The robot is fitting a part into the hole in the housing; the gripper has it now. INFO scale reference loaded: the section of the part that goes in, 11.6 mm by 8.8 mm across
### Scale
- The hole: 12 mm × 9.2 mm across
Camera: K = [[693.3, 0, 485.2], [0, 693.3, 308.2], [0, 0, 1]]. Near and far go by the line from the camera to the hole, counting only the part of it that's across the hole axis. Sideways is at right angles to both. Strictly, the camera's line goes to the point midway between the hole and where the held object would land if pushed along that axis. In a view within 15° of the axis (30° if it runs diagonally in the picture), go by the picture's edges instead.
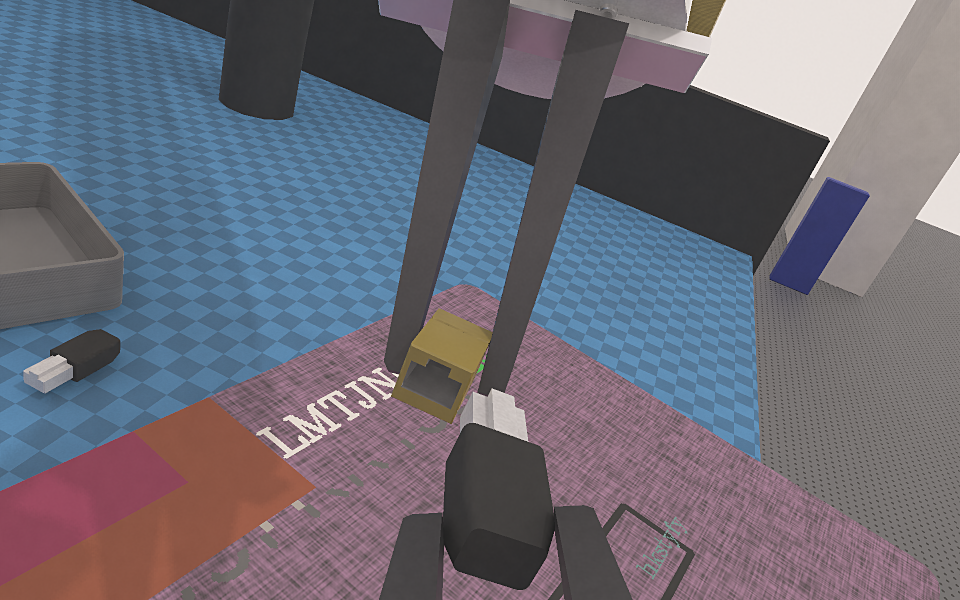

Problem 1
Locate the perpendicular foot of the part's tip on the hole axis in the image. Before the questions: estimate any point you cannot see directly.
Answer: (425, 393)

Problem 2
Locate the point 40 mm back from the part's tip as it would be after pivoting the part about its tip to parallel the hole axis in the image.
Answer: (443, 533)

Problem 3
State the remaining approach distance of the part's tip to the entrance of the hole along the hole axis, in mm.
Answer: 4 mm

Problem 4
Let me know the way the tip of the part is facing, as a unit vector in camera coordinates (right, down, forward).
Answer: [-0.02, -0.41, 0.91]

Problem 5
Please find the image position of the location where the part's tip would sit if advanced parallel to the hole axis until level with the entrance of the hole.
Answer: (495, 403)

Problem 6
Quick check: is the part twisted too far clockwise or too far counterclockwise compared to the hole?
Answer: clockwise

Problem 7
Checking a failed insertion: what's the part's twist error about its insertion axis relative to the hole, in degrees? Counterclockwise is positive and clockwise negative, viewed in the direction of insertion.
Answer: -2°

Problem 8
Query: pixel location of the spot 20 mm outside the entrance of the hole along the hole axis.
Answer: (402, 430)

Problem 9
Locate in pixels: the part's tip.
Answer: (492, 412)

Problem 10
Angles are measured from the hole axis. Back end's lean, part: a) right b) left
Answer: a

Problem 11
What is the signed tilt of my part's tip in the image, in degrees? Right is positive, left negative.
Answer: -13°

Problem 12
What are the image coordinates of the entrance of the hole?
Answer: (431, 385)
